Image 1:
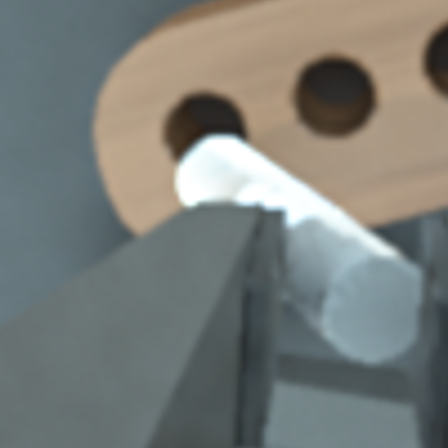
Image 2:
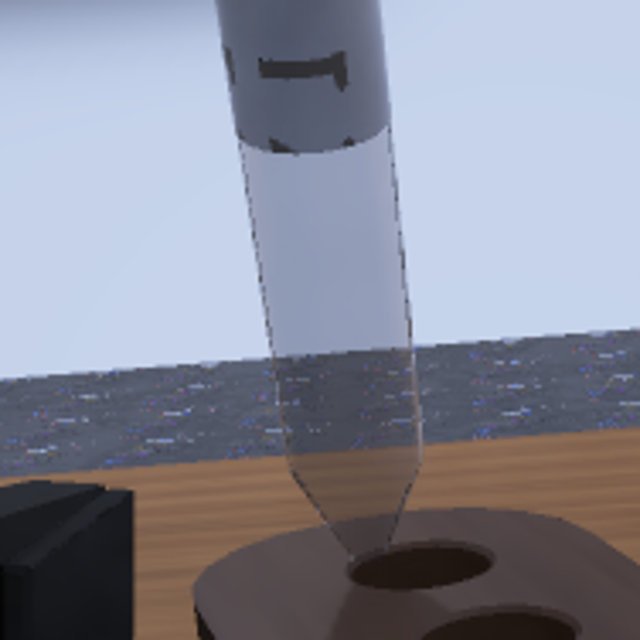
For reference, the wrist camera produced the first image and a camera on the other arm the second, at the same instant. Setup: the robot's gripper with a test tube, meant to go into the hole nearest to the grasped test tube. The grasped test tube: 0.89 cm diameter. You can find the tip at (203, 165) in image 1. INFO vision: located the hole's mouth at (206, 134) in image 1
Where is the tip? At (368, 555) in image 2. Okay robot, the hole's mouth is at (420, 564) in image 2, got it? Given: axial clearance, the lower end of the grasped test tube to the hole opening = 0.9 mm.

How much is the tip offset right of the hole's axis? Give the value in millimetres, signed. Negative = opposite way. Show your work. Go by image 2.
Tip at (368, 555), hole at (420, 564)
Gap along the axis ≈ 0.9 mm
Pushed straight in, it lands at (369, 567)
Its miss has a component of 50.9 px left
Scale that way ≈ 14.67 px/mm
Offset = 50.9 / 14.67 = 3.5 mm
Final answer: -3.5
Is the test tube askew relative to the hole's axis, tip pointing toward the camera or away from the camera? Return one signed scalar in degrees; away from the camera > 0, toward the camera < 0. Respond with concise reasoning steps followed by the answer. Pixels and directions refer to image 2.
If it were straight, the test tube would be seen about 72° from end-on
It's seen about 54° from end-on
Its rear end leans 72 - 54 = 18° toward the camera, so its tip points away from the camera
Final answer: 18
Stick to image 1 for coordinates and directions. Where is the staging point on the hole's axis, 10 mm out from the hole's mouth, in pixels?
(198, 149)
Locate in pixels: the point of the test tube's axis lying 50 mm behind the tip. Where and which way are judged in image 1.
(332, 271)
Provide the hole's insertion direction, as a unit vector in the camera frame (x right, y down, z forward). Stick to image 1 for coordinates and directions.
[0.05, -0.25, 0.97]
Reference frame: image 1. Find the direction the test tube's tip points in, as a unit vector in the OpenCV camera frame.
[-0.26, -0.24, 0.93]
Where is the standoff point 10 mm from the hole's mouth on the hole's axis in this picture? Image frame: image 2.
(407, 421)
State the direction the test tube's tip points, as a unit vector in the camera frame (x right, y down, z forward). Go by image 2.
[0.05, 0.79, 0.61]
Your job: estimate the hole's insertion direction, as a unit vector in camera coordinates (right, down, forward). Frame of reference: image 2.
[0.07, 0.94, 0.33]
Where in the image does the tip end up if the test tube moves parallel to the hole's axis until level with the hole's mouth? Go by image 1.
(204, 164)
